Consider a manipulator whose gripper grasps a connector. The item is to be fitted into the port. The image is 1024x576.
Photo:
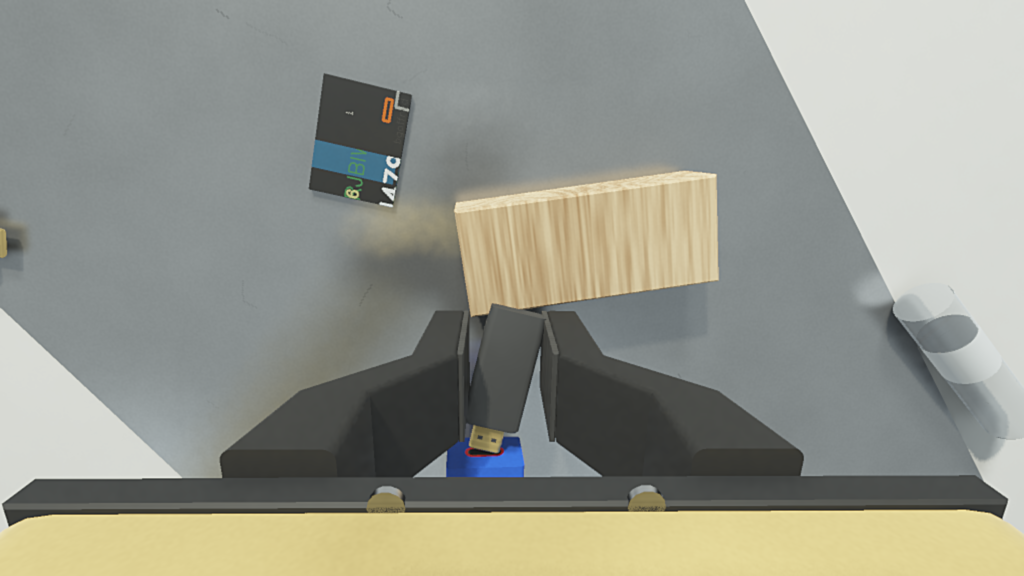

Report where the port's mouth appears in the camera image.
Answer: (484, 451)
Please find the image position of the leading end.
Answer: (483, 448)
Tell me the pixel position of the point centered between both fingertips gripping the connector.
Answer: (505, 348)
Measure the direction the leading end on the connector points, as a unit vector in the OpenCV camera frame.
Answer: [-0.24, 0.97, 0.11]
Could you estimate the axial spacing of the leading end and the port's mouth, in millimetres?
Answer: 2.7 mm
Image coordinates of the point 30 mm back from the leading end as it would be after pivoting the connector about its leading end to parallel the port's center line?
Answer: (483, 342)
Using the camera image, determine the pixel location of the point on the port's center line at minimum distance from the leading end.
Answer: (484, 442)
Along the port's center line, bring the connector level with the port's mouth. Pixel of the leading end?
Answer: (483, 457)
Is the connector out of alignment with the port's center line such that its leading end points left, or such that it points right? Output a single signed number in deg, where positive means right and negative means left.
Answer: -14
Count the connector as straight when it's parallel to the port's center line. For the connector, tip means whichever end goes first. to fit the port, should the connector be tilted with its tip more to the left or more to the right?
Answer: right
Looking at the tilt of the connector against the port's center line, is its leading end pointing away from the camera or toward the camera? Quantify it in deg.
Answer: Toward, 8°
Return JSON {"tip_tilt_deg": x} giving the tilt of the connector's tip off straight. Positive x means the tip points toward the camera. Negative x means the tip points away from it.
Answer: {"tip_tilt_deg": 8}
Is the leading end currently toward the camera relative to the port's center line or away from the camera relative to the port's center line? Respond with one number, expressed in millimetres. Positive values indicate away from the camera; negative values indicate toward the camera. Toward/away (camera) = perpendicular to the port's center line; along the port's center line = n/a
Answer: -2.8
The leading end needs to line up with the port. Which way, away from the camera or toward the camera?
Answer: Away
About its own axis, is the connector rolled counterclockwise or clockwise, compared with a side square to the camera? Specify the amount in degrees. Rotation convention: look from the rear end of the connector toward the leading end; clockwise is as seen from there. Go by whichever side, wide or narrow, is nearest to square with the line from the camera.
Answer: Counterclockwise, 6°
